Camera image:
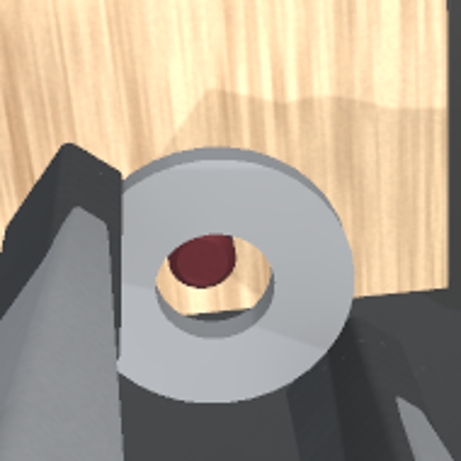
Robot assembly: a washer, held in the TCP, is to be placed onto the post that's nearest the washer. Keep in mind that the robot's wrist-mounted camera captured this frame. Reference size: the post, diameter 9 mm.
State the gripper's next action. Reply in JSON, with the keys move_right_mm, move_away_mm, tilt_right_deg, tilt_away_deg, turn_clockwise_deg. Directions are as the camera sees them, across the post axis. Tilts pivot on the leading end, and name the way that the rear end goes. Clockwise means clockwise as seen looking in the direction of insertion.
{"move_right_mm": -1.2, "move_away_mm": -0.5, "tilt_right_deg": 0, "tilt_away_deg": 0, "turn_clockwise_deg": 0}
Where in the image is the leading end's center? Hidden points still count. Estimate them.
(212, 271)
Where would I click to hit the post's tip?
(202, 262)
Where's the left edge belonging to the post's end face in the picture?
(177, 266)
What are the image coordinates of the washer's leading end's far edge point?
(227, 383)
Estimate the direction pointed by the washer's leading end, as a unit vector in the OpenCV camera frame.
[0.03, -0.44, 0.90]
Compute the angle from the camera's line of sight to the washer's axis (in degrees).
28°
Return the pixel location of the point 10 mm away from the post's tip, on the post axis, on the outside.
(207, 300)
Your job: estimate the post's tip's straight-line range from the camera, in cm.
15.6 cm
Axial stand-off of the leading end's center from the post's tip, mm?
1.8 mm
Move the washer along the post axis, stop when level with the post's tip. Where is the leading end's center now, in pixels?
(211, 264)
